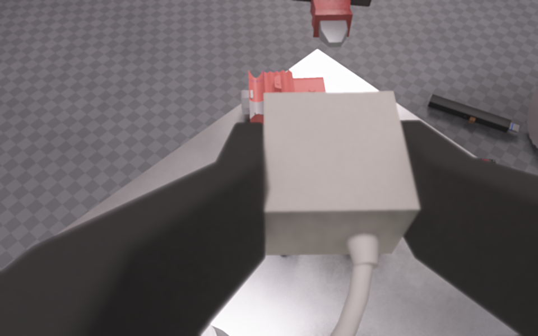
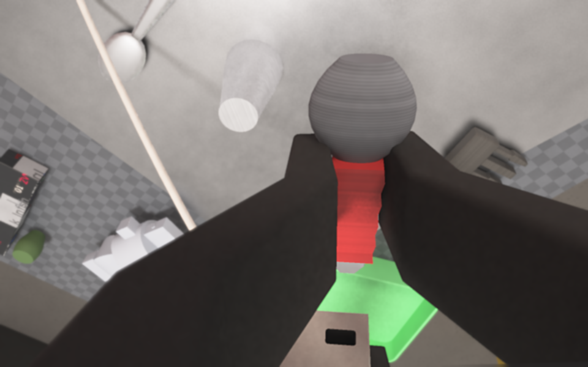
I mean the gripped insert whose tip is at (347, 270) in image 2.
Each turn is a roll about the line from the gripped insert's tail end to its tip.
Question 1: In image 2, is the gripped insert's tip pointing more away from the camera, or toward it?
away

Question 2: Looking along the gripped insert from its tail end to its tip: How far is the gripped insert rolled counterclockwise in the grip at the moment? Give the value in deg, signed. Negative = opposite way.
-6.4
